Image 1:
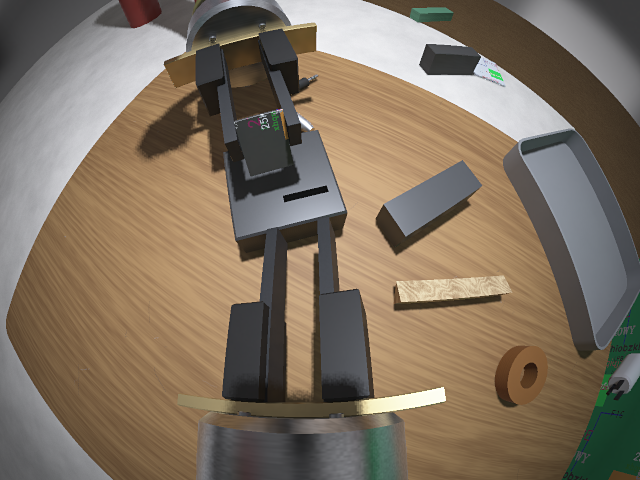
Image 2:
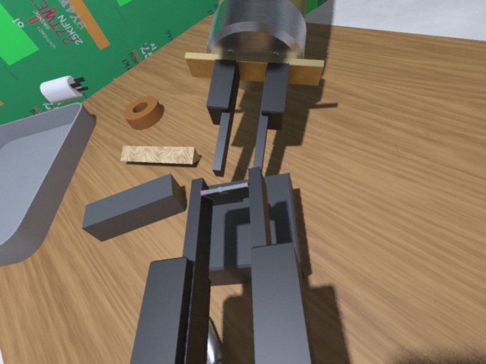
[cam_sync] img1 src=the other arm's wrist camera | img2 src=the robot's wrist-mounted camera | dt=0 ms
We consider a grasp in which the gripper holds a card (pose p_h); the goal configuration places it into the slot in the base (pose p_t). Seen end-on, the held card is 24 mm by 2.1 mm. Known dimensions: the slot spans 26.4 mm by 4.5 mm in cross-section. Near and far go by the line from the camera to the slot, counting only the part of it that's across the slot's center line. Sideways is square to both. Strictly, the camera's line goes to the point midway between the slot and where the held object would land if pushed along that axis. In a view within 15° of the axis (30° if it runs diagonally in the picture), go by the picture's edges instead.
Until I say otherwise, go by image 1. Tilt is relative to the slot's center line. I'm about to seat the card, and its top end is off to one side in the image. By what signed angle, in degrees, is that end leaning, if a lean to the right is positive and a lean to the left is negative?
-2.6°
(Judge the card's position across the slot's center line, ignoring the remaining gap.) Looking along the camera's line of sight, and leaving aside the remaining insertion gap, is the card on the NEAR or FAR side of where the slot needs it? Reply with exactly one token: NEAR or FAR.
FAR
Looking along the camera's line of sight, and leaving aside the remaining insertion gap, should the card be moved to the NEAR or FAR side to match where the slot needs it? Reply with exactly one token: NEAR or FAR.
NEAR
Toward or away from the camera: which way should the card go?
Toward the camera
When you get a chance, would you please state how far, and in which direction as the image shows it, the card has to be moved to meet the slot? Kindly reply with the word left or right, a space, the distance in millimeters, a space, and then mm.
right 16.4 mm
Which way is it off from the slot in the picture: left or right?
Left
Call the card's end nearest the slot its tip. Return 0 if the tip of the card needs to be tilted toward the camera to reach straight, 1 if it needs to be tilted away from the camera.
1
